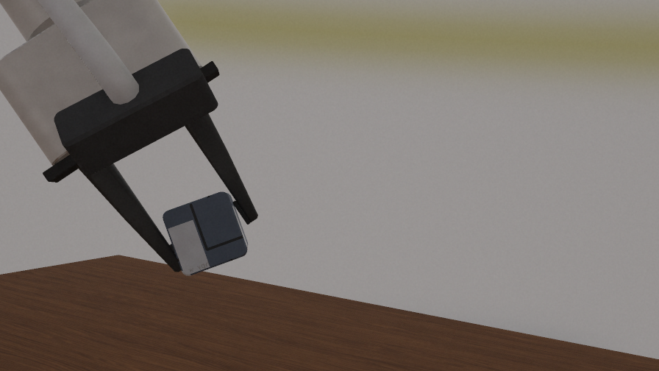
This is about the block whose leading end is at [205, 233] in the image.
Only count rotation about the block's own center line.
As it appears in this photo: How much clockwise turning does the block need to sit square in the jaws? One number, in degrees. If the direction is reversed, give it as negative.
-15
